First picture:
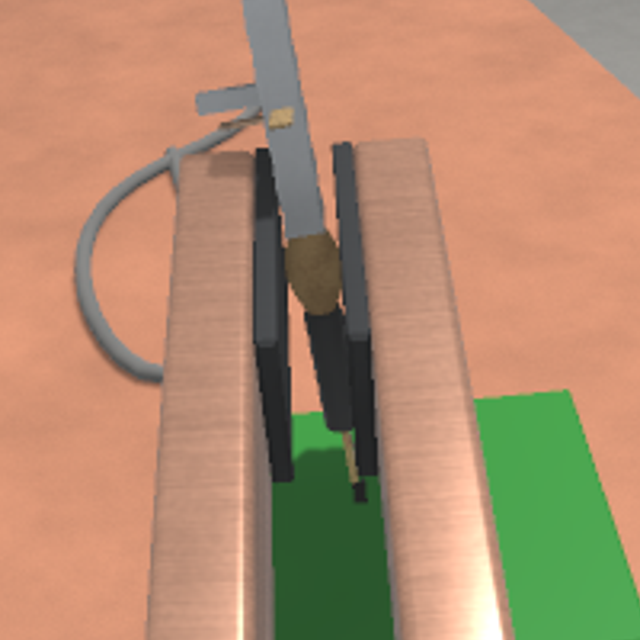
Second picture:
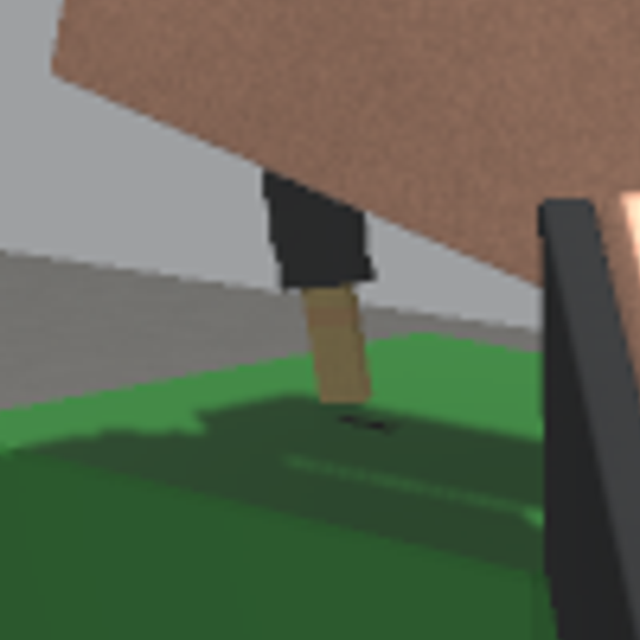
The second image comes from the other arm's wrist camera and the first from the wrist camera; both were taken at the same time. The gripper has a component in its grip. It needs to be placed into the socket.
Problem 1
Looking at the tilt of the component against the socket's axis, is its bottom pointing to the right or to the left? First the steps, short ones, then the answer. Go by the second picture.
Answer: Bottom at (346,400)
10 mm back along its center line: (320,244)
If it were straight, that would be at (352,243)
The difference has a component of 31.9 px to the left
At about 15.9 px/mm, that's 31.9 / 15.9 = 2.0 mm
Its tail end leans asin(2.0 / 10) = 12° that way, so its bottom points to the right
So: right
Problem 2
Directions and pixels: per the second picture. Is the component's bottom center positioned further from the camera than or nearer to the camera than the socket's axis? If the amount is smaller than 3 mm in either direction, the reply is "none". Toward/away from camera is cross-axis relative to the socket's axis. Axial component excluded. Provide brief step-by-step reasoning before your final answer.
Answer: The second picture: bottom at (346,400), socket at (367,423)
The first picture: bottom at (354,476), socket at (359,491)
Let g be the gap along the axis, d the offset away from the second picture's camera, and s the offset to the right in the second picture
s ≈ -1.4 mm
In the second picture it looks 1.4 mm out along the axis: 0.98 g + 0.21 d = 1.4
In the first picture it looks -0.5 mm across the axis (right is positive): 0.77 d + 0.63 s = -0.5
Solving: g = 1.3 mm, d = 0.5 mm
So: none
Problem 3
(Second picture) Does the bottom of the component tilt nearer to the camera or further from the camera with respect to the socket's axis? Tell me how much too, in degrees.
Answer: nearer, 2°
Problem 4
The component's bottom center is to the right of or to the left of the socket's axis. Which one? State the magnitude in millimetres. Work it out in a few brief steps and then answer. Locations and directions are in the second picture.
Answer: Bottom at (346,400), socket at (367,423)
Gap along the axis ≈ 1.3 mm
Pushed straight in, it lands at (345,421)
Its miss has a component of 21.8 px to the left
Scale that way ≈ 15.88 px/mm
Offset = 21.8 / 15.88 = 1.4 mm
So: left, 1.4 mm
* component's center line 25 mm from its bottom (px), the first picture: (316,279)
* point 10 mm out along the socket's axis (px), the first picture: (354,422)
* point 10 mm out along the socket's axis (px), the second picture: (373,266)
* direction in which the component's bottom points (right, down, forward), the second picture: [0.16, 0.99, 0.04]
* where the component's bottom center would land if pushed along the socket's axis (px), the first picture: (355,484)
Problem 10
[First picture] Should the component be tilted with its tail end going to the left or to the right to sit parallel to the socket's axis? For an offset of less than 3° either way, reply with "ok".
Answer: right
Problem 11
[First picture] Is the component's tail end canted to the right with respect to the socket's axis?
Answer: no
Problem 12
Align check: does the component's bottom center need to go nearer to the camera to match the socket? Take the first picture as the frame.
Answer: yes
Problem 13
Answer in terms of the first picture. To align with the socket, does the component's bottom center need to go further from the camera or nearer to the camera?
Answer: nearer
